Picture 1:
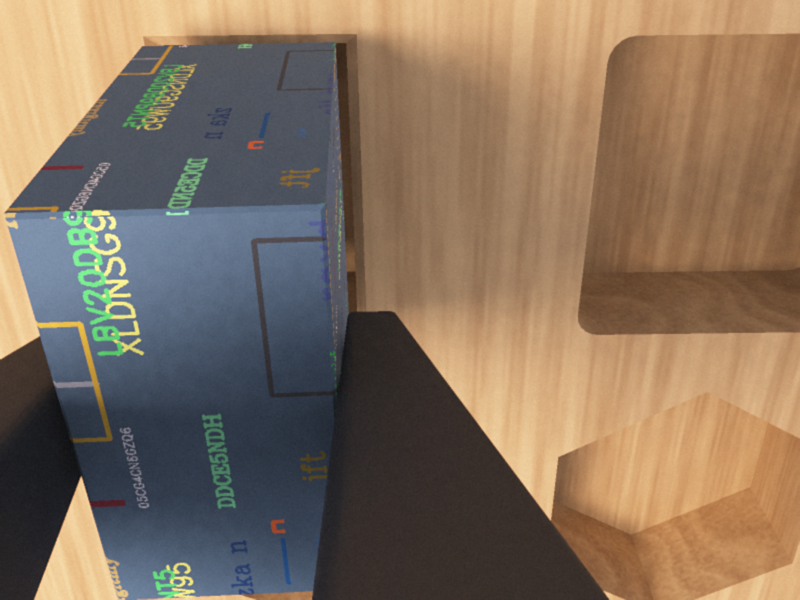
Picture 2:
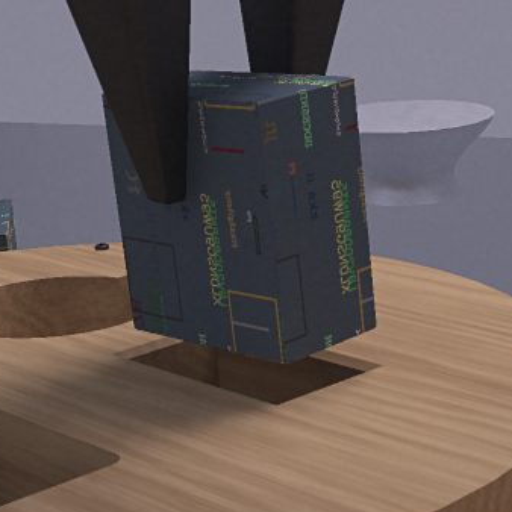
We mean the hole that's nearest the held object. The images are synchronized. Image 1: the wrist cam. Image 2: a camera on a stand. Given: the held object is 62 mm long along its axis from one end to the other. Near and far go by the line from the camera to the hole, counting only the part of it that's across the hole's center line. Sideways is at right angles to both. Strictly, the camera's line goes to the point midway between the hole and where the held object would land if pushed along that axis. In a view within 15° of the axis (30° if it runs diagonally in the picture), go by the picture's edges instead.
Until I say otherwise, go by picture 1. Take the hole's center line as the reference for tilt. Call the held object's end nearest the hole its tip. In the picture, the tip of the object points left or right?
left
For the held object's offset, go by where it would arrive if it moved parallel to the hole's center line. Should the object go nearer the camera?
No
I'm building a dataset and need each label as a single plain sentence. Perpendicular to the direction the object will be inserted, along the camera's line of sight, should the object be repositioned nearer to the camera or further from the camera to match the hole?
It should be repositioned further from the camera.
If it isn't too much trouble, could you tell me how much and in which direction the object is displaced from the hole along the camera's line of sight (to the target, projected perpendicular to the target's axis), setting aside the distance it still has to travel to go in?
3.4 mm toward the camera
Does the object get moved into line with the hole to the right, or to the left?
right
